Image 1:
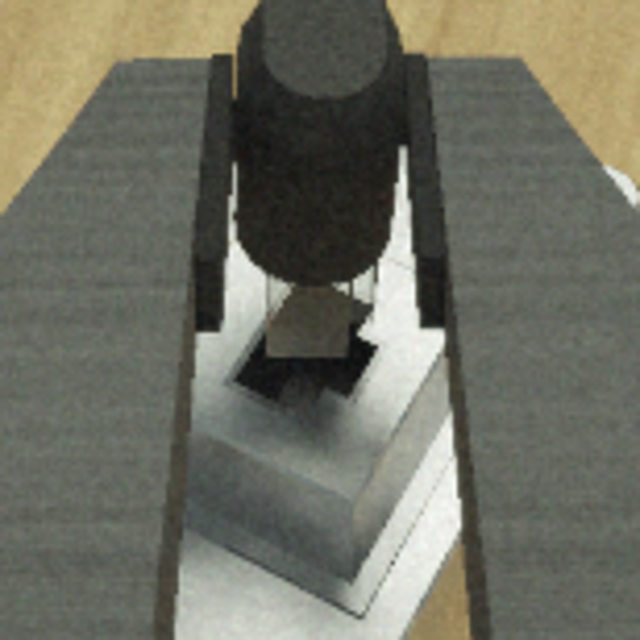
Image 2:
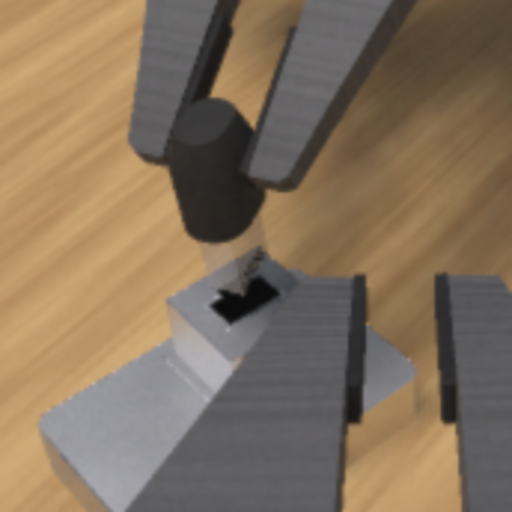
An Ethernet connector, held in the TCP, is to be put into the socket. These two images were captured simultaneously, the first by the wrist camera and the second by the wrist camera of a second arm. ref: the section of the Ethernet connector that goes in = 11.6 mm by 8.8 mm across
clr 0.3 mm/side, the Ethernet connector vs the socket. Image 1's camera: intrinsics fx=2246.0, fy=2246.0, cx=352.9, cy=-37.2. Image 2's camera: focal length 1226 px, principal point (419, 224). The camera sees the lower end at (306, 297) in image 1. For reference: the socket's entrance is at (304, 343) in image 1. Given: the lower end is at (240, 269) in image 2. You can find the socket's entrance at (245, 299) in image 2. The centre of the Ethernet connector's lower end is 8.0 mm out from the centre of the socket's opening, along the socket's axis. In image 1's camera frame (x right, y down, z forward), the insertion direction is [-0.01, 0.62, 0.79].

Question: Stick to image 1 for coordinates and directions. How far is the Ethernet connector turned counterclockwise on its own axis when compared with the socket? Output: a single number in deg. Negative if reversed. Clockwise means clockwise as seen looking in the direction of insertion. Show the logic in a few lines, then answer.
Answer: Across its lower end, its midline runs from (253, 296) to (358, 298)
Matched to the socket, that would run from (260, 274) to (352, 320)
So it's rolled about 29° counterclockwise
Answer: 29
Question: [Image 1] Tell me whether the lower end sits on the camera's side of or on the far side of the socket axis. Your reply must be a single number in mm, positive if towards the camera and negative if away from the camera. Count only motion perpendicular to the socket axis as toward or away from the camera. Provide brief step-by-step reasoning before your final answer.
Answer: Image 1: lower end at (306, 297), socket at (304, 343)
Image 2: lower end at (240, 269), socket at (245, 299)
Let g be the gap along the axis, d the offset away from image 1's camera, and s the offset to the right in image 1
s ≈ 0.2 mm
In image 1 it looks 3.8 mm out along the axis: 0.48 g + 0.88 d = 3.8
In image 2 it looks 5.7 mm out along the axis: 0.7 g - 0.62 d + 0.35 s = 5.7
Solving: g = 8.0 mm, d = 0.0 mm
Answer: 0.0
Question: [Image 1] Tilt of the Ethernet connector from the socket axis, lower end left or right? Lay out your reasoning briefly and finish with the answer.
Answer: Lower end at (306, 297)
30 mm back along its center line: (321, 77)
If it were straight, that would be at (302, 90)
The difference has a component of 19.3 px right
At about 13.72 px/mm, that's 19.3 / 13.72 = 1.4 mm
Its top leans asin(1.4 / 30) = 3° that way, so its lower end points left
Answer: left
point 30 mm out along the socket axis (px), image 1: (300, 150)
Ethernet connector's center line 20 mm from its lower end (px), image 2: (221, 190)
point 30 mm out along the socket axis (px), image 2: (227, 180)
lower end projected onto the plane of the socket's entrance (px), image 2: (244, 299)
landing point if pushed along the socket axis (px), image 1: (306, 344)
